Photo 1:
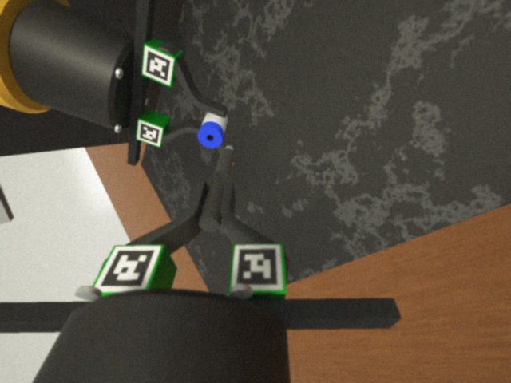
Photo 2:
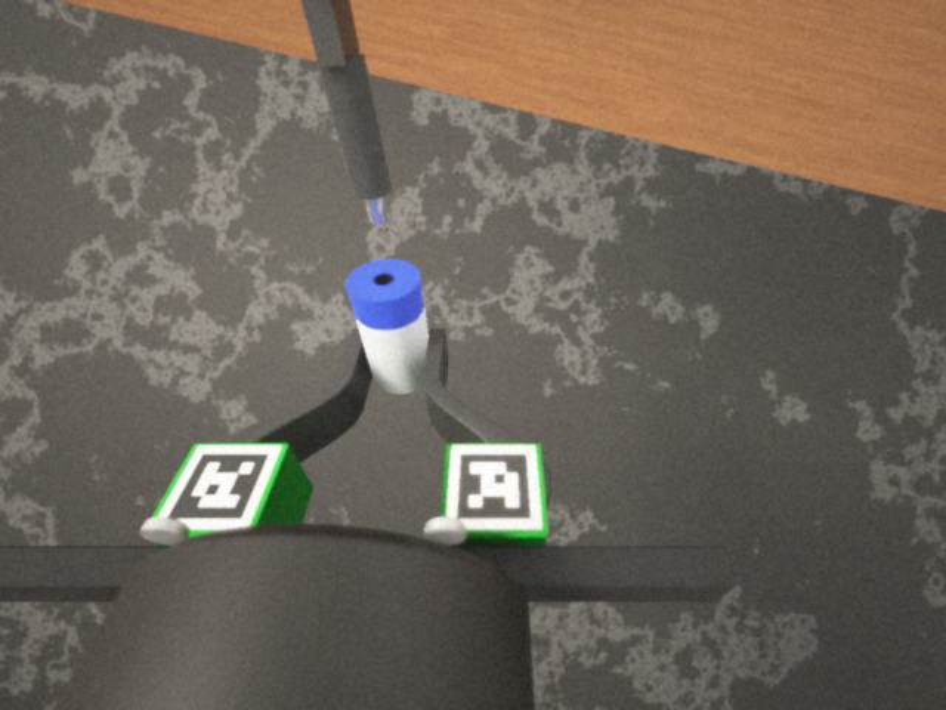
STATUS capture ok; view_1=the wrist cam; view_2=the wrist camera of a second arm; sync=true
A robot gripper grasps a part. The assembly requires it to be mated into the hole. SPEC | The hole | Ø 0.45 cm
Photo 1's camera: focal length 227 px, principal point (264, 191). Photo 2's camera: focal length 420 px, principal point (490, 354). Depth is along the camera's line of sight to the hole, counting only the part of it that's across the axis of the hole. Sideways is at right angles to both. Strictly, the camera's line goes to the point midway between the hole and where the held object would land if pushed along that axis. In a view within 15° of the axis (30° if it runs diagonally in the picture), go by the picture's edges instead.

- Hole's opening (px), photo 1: (210, 137)
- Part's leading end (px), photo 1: (229, 148)
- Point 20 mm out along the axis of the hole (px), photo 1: (203, 155)
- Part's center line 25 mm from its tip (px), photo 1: (223, 171)
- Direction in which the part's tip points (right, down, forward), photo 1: [0.01, -0.64, 0.77]
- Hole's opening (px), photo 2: (383, 279)
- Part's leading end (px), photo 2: (380, 220)
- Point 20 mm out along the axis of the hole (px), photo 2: (363, 184)
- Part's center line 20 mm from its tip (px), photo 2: (356, 121)
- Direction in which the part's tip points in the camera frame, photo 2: [0.03, 0.69, 0.72]
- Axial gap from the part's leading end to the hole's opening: 7 mm
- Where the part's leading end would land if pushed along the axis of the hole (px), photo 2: (385, 247)
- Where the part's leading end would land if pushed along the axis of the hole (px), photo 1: (230, 142)

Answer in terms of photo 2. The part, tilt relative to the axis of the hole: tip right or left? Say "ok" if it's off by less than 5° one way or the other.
ok

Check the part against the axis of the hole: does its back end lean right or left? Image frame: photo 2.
Left

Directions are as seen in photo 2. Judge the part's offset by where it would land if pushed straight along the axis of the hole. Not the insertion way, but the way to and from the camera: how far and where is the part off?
13 mm too far from the camera

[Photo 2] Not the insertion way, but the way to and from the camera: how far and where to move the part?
13 mm closer to the camera

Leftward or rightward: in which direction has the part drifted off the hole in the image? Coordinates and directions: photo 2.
Rightward

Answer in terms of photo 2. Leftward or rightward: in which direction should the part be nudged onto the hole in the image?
Leftward

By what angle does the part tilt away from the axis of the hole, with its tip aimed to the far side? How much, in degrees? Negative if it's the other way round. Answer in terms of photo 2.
1
